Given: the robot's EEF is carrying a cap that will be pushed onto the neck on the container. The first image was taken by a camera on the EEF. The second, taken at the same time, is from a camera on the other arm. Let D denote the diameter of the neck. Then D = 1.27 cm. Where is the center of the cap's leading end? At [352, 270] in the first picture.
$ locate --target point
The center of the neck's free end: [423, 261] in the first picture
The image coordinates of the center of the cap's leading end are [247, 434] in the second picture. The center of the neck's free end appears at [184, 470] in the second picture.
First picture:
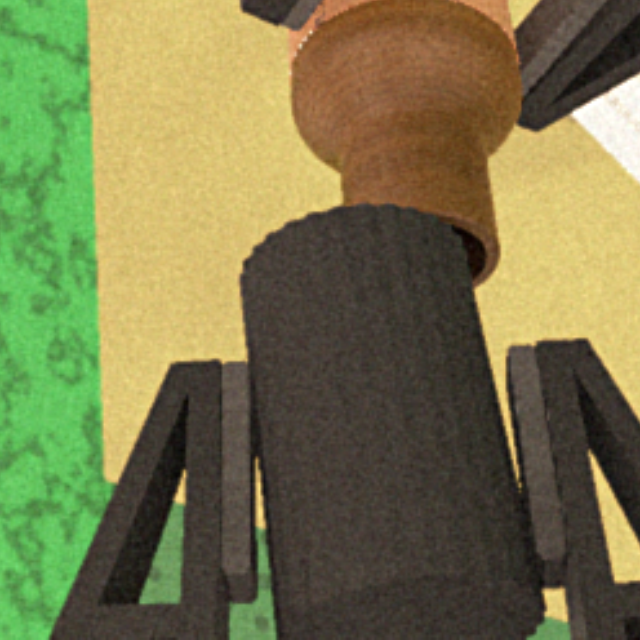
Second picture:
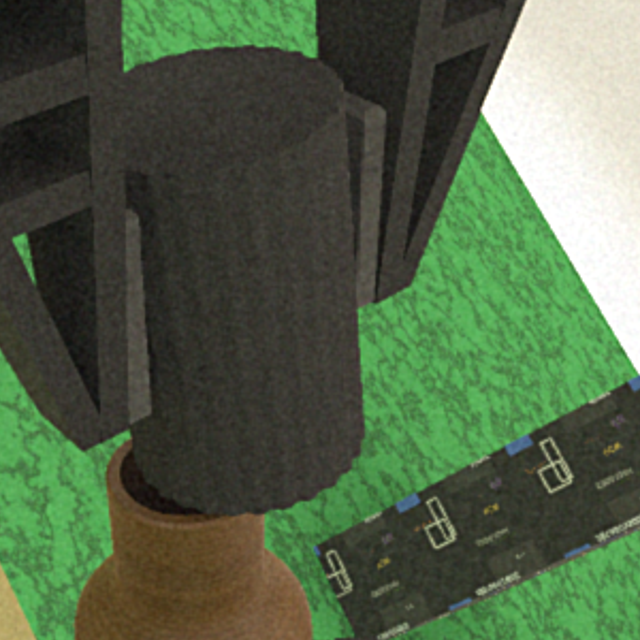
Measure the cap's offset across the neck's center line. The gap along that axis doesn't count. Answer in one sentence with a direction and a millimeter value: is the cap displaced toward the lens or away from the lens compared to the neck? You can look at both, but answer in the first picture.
It is displaced 0.8 mm toward the lens.
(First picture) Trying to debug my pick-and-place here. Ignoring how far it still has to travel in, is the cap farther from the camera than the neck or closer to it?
Closer
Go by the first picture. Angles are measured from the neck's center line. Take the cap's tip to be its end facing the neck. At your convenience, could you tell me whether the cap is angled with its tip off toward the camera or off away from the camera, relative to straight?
Toward
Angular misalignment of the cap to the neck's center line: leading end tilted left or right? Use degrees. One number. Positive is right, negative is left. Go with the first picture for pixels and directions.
-5
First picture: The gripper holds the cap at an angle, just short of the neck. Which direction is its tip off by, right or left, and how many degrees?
Left, 5 degrees
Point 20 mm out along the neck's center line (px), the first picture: [447, 487]
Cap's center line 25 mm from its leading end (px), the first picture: [402, 572]
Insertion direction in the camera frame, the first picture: [0.00, -0.70, 0.71]
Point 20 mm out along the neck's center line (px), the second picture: [174, 255]
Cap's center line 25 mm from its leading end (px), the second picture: [209, 159]
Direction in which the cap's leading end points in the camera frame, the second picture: [0.19, 0.79, 0.59]
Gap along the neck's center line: 1.0 mm
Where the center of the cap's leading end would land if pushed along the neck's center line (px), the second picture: [247, 444]
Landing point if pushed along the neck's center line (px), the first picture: [351, 260]
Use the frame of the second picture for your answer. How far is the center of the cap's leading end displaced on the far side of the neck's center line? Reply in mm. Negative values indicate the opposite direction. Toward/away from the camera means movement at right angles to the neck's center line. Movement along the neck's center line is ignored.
3.0
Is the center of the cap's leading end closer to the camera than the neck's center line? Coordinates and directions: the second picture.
No
